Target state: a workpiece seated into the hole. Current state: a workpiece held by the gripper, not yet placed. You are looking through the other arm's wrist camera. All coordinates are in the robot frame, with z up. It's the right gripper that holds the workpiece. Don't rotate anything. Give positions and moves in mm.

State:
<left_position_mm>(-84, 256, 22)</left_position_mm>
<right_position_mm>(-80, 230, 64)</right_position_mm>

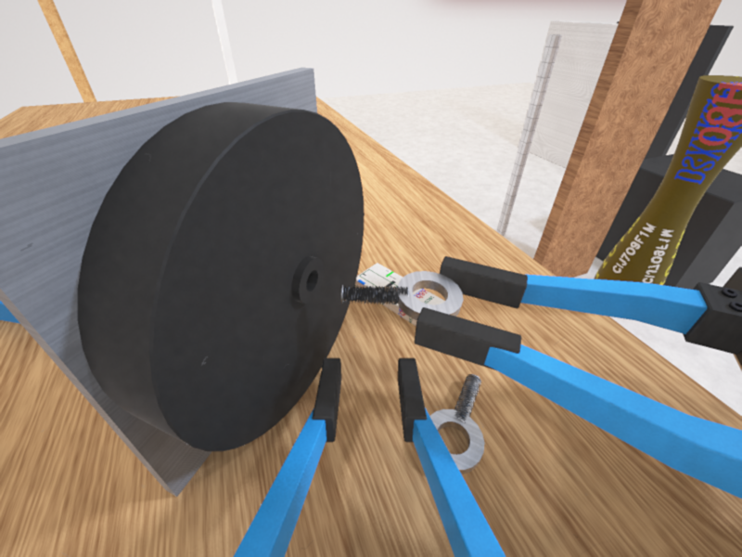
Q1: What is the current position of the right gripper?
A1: (-80, 230, 64)
